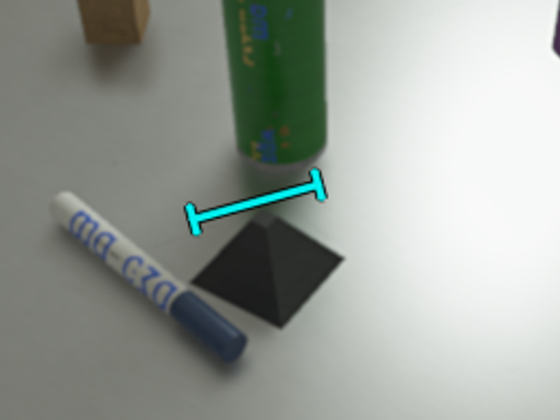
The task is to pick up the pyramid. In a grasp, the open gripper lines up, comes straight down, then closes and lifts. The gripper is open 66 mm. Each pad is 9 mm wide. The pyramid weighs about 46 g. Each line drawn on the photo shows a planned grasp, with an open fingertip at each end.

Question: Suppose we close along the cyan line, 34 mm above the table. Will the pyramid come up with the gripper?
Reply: No
